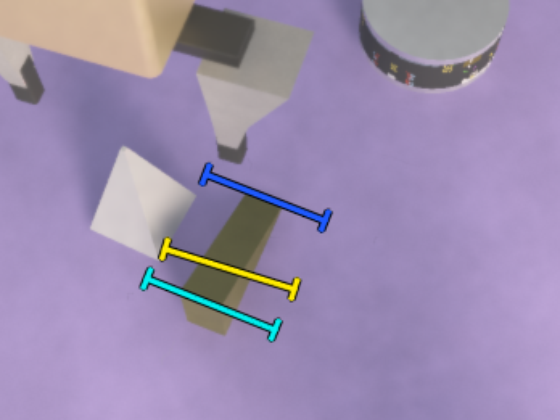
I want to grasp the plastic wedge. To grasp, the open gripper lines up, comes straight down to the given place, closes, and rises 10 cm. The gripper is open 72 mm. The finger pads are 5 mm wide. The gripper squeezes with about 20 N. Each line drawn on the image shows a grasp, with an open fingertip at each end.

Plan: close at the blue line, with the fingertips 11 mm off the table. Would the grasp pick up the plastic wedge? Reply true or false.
false
